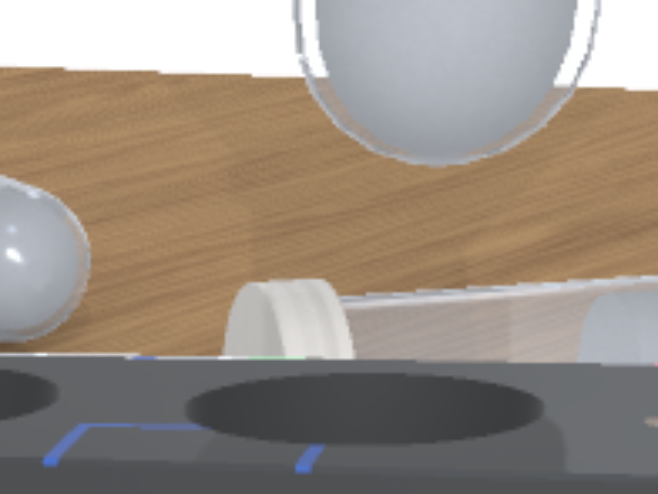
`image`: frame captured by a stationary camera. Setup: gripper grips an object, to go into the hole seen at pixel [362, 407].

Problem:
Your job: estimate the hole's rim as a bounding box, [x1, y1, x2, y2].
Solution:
[182, 373, 546, 445]
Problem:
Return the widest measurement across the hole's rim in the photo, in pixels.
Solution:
364
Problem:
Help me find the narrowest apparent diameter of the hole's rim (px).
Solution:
73
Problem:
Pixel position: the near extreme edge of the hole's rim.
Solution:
(359, 445)
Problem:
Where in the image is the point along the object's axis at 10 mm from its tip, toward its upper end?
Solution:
(443, 52)
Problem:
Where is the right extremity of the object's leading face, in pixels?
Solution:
(468, 162)
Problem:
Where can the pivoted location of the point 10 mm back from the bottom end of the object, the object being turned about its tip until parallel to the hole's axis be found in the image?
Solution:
(441, 52)
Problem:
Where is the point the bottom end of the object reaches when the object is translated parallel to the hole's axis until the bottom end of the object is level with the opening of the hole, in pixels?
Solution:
(433, 332)
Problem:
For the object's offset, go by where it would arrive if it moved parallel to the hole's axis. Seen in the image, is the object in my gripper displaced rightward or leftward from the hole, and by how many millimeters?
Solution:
Rightward, 6.0 mm
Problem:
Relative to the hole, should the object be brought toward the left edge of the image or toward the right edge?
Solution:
It should be brought toward the left edge.
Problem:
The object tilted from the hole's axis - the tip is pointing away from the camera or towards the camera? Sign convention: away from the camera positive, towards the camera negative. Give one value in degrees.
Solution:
-1.2
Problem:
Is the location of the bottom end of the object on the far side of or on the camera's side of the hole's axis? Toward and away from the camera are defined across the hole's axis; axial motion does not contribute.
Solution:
Far side
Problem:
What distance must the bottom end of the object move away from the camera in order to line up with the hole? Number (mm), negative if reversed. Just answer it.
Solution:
-34.6
